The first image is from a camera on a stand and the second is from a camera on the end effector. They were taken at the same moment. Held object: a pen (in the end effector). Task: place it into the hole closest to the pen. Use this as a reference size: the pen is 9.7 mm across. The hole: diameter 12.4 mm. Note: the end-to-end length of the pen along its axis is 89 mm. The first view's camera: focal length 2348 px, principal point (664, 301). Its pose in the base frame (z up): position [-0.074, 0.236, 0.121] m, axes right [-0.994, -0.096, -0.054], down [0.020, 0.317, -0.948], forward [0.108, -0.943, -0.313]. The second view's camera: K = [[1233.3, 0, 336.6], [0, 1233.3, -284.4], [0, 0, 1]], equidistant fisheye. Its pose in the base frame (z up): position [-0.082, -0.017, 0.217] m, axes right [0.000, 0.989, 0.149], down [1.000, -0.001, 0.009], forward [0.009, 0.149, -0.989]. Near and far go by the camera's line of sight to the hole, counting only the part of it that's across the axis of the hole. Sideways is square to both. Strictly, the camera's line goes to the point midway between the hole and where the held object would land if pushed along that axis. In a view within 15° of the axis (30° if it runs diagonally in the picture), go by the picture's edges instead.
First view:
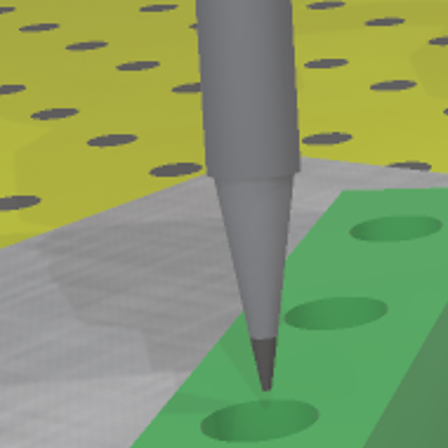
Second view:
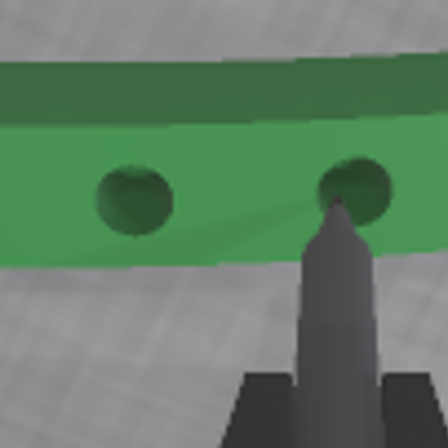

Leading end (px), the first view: (266, 389)
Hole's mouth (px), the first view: (259, 420)
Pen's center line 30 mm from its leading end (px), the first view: (249, 105)
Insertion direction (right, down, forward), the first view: [0.05, 0.95, 0.31]
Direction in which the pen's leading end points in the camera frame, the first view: [0.03, 0.98, 0.17]
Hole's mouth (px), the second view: (354, 192)
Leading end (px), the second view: (337, 198)
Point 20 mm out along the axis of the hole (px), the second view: (377, 244)
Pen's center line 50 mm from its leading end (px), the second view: (337, 352)
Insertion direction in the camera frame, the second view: [-0.15, -0.01, 0.99]
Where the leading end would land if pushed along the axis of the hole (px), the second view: (335, 193)
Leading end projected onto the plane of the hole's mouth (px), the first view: (269, 409)
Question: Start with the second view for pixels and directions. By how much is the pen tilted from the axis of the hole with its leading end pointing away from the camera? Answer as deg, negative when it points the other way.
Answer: 3.5
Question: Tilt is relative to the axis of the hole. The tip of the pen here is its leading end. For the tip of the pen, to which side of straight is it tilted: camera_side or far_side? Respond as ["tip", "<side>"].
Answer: ["tip", "far_side"]
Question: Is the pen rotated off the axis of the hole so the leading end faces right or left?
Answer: Right
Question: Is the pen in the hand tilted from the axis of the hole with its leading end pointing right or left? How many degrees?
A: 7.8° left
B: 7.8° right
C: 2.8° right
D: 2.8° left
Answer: B
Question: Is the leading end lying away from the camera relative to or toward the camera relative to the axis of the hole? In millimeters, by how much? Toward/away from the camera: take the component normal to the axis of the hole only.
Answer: Toward, 1.2 mm
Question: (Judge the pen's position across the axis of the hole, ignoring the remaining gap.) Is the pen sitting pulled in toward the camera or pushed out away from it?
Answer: Pulled in toward the camera, 1.2 mm.
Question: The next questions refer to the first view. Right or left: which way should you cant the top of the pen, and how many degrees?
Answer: Left, 3.0 degrees
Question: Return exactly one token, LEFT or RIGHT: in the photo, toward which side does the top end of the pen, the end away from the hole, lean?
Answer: RIGHT
